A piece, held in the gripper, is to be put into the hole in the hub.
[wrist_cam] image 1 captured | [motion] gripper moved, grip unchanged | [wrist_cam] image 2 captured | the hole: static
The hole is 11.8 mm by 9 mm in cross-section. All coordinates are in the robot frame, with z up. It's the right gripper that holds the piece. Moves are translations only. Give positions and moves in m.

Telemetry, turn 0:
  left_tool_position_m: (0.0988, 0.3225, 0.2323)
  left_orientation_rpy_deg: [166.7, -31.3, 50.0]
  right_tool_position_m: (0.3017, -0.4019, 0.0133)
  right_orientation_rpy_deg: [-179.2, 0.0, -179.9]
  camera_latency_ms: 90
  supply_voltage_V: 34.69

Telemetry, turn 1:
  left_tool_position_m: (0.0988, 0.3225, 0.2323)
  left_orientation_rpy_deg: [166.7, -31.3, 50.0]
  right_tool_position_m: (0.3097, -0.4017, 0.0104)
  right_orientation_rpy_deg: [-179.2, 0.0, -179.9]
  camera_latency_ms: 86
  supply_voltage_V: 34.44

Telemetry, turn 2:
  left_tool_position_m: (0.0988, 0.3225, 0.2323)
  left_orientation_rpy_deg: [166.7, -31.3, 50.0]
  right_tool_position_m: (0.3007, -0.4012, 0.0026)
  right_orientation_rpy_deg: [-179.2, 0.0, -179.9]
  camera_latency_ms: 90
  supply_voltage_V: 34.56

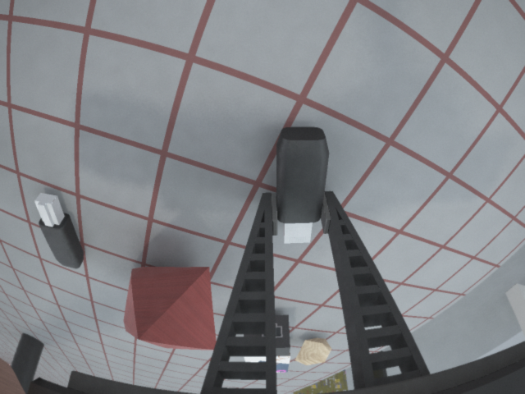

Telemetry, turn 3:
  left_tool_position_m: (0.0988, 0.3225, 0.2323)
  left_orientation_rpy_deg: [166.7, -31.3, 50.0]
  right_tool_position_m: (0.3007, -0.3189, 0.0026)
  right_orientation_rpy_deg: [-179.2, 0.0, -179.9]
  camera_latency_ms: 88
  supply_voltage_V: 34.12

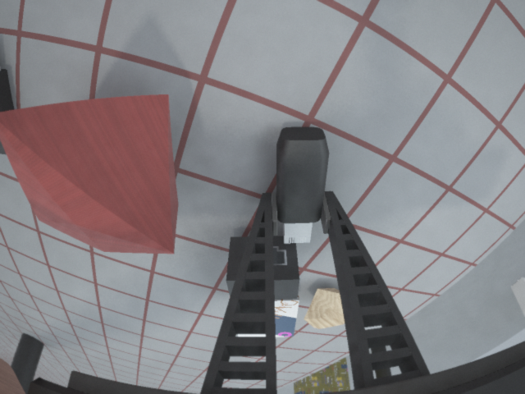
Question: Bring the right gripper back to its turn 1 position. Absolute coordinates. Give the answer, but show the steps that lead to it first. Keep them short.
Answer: Now at (0.3007, -0.3189, 0.0026)
Move by (0.0090, -0.0828, 0.0078)
x: 0.3007 + 0.0090 = 0.3097
y: -0.3189 - 0.0828 = -0.4017
z: 0.0026 + 0.0078 = 0.0104
Answer: (0.3097, -0.4017, 0.0104)
